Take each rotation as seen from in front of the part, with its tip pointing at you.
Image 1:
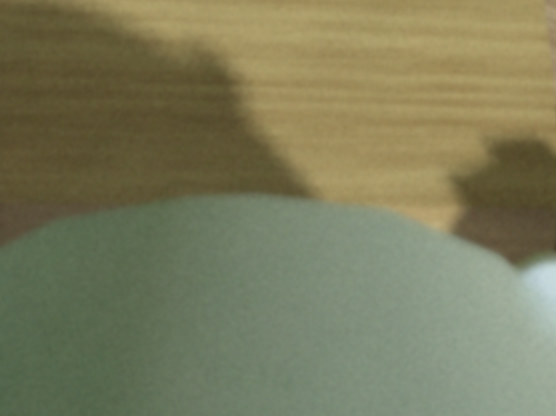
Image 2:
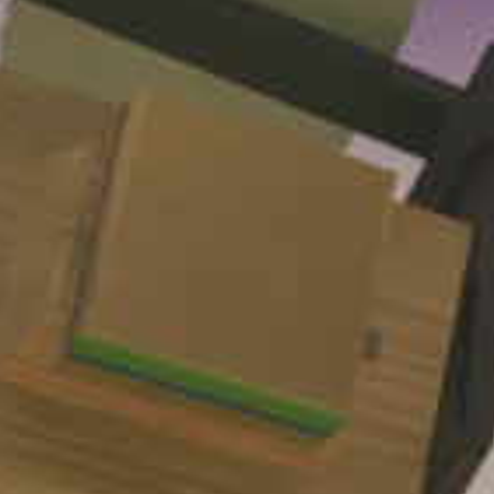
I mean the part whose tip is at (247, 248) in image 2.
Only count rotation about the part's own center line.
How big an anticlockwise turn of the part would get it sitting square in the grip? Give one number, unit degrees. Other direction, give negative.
-4
